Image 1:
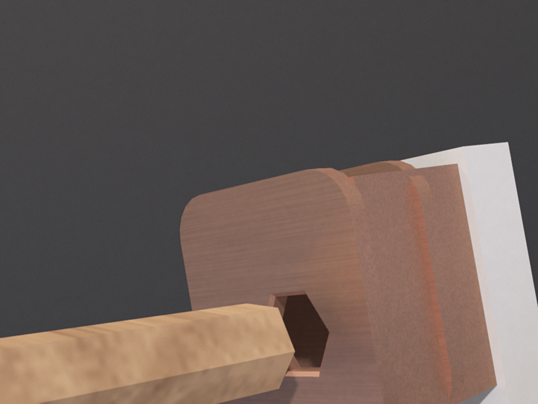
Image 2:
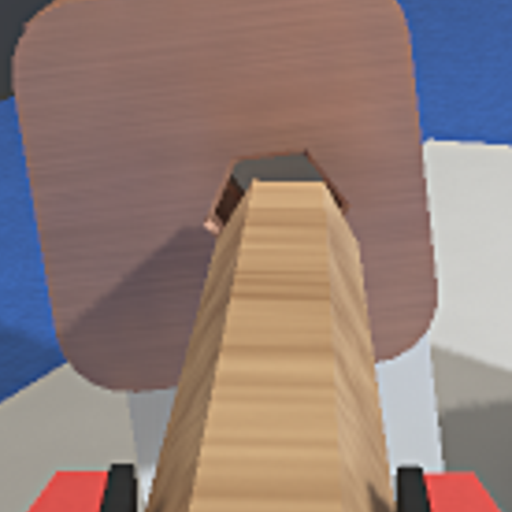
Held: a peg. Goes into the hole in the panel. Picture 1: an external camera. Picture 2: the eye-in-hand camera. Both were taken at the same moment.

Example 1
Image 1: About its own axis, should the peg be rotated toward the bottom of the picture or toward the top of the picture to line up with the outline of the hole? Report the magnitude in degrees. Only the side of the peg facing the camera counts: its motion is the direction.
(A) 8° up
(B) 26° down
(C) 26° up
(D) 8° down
A
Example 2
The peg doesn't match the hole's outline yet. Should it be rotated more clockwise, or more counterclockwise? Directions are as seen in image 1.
It should be rotated more counterclockwise.
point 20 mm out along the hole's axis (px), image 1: (232, 352)
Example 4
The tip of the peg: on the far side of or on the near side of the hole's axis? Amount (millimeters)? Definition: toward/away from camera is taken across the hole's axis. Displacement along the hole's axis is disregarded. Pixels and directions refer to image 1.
2 mm to the near side
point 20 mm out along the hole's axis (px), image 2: (274, 262)
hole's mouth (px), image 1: (294, 334)
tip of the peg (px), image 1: (262, 345)
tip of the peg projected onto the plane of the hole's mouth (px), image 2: (287, 213)
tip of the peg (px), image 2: (287, 241)
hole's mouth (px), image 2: (276, 214)
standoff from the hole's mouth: 12 mm
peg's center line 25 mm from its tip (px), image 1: (175, 361)
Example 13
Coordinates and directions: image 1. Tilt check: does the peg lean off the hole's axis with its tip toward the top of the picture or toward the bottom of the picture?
down
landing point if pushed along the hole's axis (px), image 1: (299, 334)
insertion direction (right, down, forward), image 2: [-0.01, -0.17, 0.98]
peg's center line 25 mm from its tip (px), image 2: (283, 297)
